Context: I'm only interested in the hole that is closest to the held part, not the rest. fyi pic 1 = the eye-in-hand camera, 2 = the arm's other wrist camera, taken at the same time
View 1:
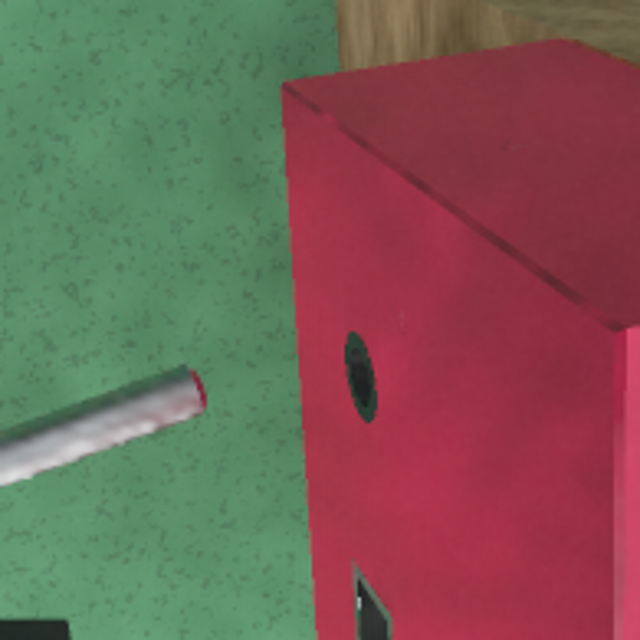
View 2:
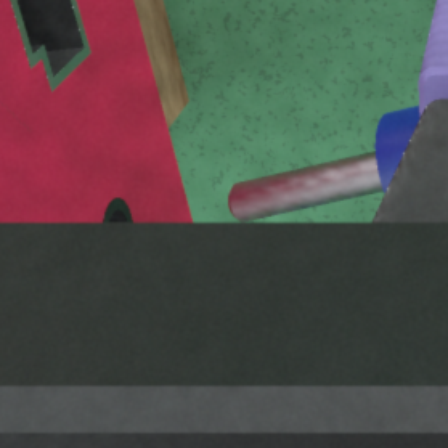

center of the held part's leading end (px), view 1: (199, 386)
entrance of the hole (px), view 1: (360, 377)
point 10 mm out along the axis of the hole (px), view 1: (225, 398)
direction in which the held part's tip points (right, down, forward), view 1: [0.94, -0.34, 0.03]
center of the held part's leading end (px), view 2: (235, 203)
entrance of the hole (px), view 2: (118, 232)
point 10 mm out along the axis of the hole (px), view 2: (215, 223)
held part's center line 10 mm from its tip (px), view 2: (325, 183)
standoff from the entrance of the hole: 11.1 mm
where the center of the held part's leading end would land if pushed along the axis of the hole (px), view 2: (129, 213)
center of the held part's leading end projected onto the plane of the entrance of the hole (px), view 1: (347, 363)

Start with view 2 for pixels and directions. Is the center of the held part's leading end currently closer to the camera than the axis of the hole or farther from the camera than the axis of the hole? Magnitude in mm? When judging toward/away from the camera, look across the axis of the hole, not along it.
2.6 mm farther

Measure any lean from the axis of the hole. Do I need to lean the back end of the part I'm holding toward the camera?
No.

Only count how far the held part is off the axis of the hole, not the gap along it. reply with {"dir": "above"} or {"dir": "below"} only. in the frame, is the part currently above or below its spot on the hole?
{"dir": "above"}

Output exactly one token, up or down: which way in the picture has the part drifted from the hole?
up
